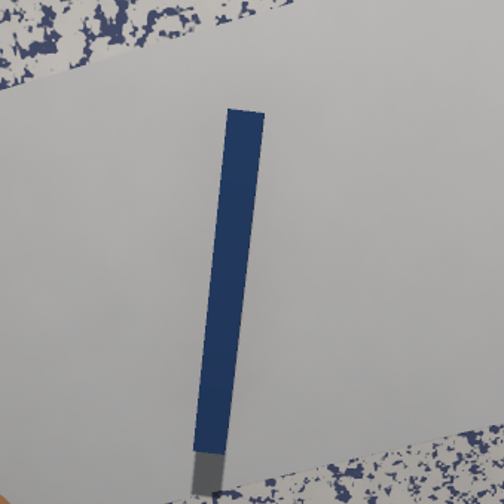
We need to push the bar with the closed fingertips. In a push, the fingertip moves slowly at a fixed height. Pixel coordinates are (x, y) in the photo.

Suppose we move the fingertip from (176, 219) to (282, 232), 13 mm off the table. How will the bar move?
It slides, and turns clockwise by about 25° (seen from above).
